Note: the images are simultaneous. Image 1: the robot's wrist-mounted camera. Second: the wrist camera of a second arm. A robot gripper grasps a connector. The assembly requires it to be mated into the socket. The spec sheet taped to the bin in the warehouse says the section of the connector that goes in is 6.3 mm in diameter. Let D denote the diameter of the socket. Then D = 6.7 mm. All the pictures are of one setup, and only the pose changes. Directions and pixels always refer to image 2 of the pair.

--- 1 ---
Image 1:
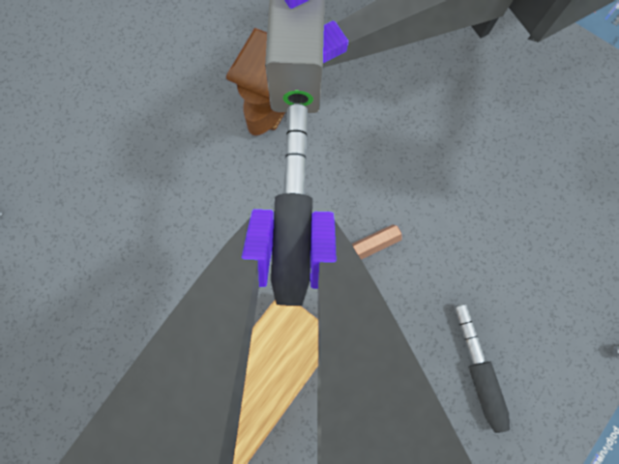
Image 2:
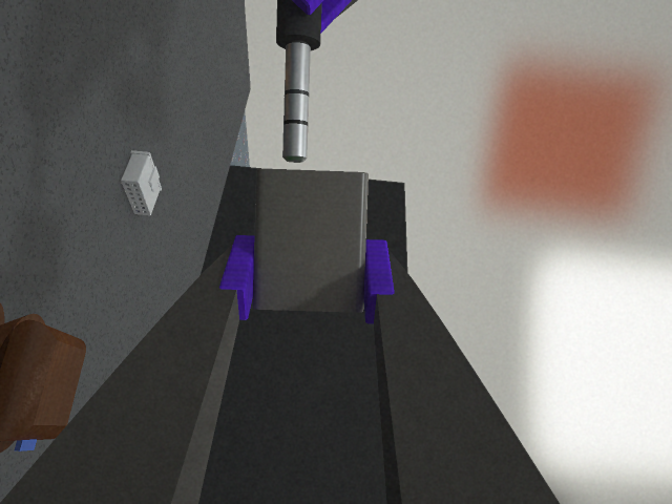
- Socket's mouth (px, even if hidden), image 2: [294, 172]
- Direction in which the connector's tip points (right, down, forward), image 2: [-0.03, 1.00, 0.04]
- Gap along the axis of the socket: 3.0 mm

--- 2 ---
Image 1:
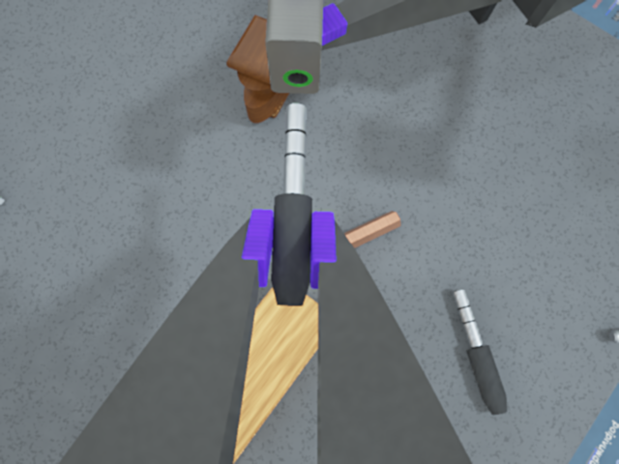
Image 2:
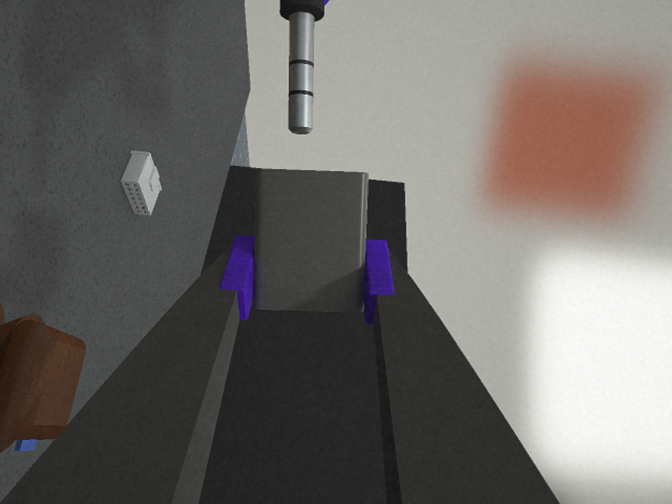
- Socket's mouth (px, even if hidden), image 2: [294, 172]
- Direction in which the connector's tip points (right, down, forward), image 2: [-0.02, 1.00, 0.05]
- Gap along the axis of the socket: 10.3 mm

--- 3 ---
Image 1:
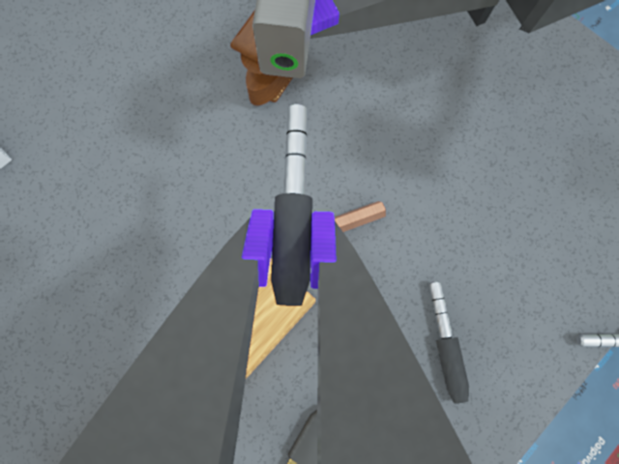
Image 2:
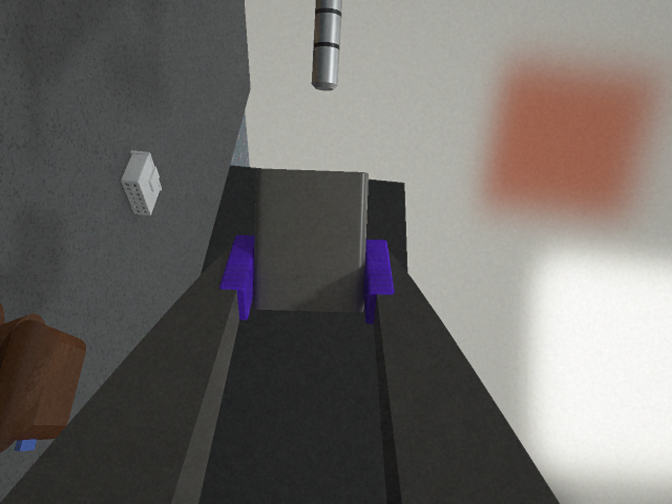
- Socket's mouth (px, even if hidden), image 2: [294, 172]
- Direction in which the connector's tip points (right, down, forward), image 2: [-0.06, 0.99, 0.13]
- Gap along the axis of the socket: 19.7 mm

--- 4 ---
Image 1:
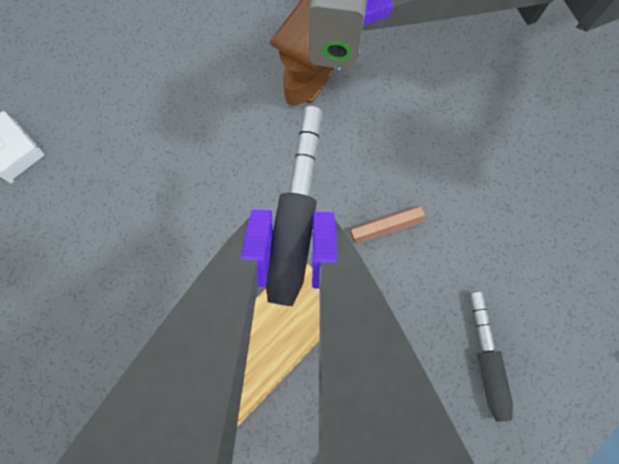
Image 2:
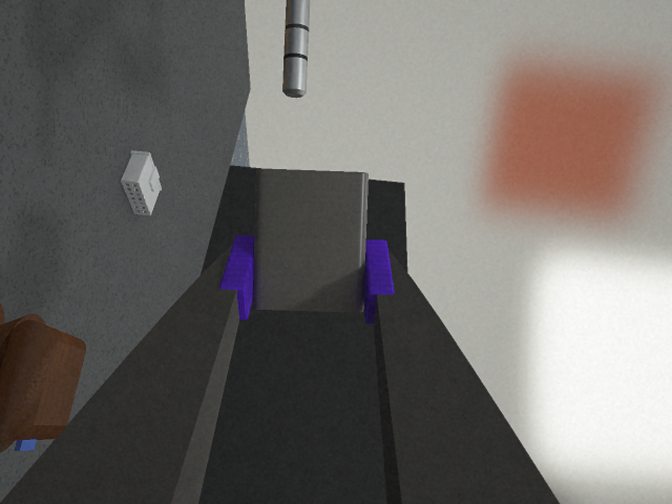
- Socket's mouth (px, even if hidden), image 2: [294, 172]
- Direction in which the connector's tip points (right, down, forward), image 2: [-0.05, 1.00, 0.04]
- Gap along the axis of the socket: 21.0 mm
